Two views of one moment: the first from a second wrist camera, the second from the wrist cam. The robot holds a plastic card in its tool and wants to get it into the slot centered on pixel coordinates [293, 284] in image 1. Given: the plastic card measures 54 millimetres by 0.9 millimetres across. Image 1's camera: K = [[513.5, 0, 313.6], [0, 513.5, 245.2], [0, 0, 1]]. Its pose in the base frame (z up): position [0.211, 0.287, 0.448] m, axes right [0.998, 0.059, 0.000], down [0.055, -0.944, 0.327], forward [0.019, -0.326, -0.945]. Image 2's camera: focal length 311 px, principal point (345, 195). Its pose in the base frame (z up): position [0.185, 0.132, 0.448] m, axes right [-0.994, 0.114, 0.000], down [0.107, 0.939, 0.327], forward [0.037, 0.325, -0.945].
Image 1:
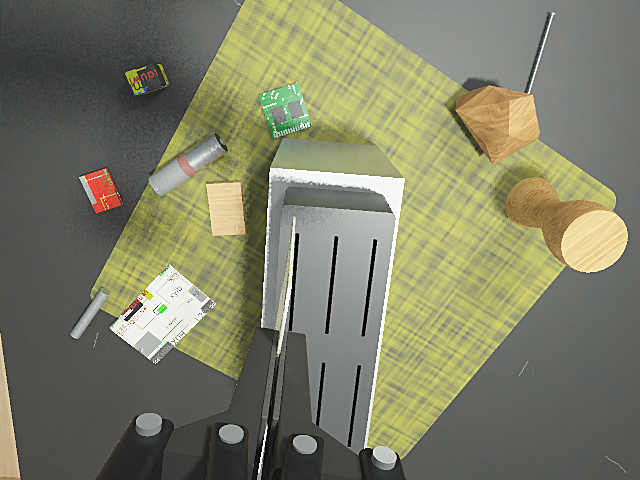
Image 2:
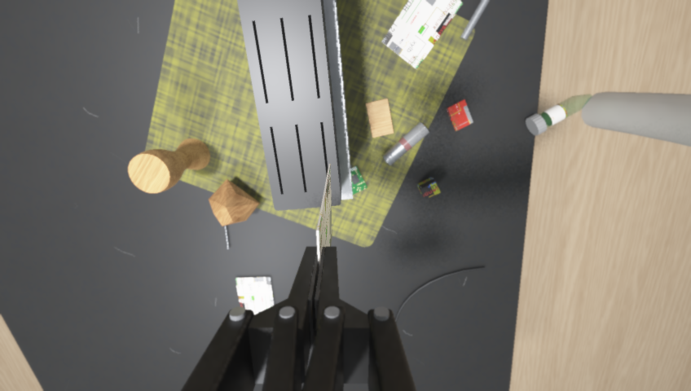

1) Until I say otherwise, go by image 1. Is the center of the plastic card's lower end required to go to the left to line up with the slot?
no
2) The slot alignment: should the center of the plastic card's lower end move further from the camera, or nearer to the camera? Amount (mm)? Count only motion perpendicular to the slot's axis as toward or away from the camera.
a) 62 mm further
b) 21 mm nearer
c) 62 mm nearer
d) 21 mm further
d
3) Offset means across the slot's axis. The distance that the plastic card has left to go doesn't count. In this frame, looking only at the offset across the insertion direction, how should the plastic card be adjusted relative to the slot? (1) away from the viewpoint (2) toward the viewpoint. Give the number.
1
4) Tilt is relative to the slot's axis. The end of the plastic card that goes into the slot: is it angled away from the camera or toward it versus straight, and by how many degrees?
Away from the camera, 5°
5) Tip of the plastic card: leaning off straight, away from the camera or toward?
Away
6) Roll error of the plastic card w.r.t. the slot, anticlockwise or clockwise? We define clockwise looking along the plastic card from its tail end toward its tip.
clockwise
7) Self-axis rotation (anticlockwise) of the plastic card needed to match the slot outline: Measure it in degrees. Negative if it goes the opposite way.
5
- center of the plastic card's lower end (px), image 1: (284, 278)
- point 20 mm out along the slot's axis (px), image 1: (292, 300)
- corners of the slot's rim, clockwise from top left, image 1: (295, 234), (299, 234), (291, 330), (288, 330)
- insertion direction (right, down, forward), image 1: [0.00, -0.33, 0.95]
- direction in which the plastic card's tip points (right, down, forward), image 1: [-0.02, -0.25, 0.97]
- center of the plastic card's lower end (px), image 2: (330, 201)
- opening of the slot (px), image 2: (325, 157)
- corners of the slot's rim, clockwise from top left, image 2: (320, 123), (322, 123), (330, 189), (328, 189)
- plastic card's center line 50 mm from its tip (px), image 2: (325, 240)
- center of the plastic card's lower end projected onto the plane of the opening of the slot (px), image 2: (333, 182)
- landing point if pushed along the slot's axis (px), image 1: (289, 244)
